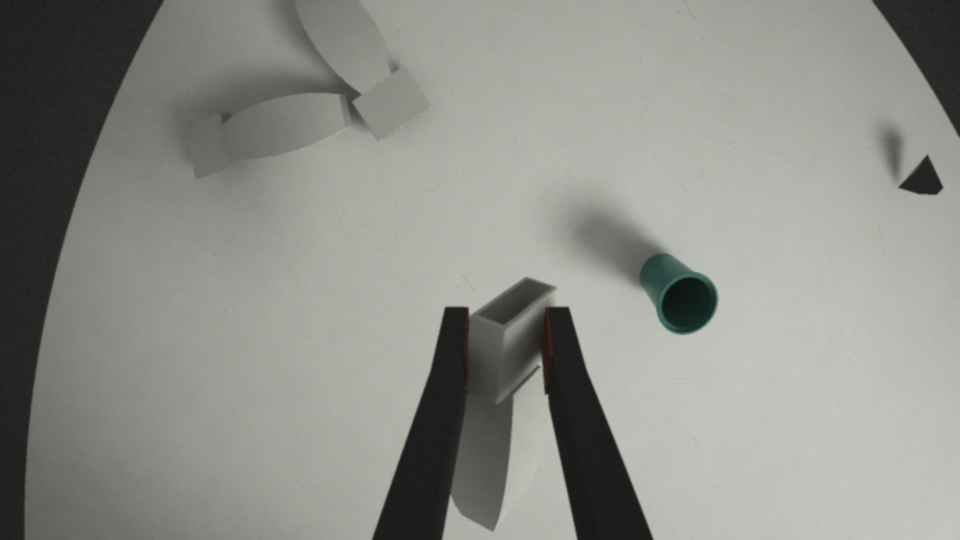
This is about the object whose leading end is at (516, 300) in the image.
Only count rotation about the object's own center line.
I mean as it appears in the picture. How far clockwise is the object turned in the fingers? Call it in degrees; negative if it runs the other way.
32

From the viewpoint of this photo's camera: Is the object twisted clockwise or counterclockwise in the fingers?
Clockwise

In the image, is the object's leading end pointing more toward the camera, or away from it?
Toward

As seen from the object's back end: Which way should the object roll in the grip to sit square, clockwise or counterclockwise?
Clockwise
